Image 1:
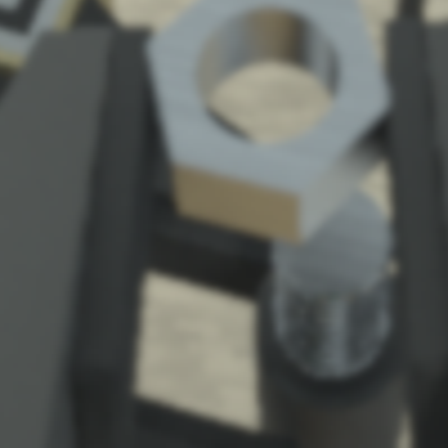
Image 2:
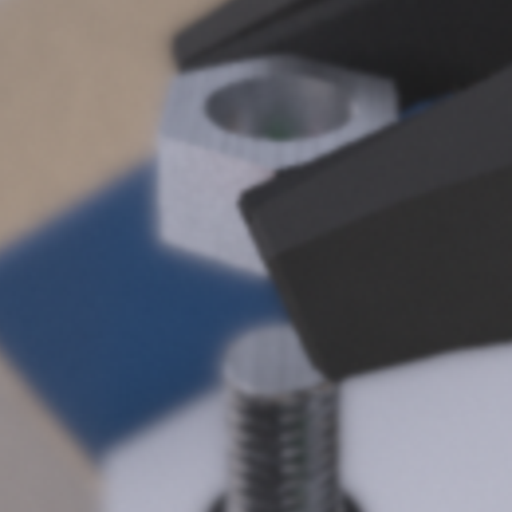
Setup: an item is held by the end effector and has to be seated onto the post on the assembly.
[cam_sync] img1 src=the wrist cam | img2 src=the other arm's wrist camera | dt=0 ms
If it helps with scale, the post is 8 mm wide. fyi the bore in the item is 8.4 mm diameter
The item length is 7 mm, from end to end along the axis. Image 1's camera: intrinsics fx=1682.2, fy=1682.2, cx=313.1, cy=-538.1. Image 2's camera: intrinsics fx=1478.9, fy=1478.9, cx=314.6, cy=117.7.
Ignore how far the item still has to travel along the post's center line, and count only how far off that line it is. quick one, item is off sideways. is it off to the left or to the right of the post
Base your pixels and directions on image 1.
to the left
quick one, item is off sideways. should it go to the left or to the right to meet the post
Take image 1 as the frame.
to the right
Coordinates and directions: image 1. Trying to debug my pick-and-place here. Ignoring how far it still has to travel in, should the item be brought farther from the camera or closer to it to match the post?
Closer
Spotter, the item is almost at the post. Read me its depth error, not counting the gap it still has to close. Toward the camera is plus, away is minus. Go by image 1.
-1 mm
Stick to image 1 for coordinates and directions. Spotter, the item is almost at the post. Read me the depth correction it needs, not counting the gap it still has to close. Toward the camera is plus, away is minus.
+1 mm
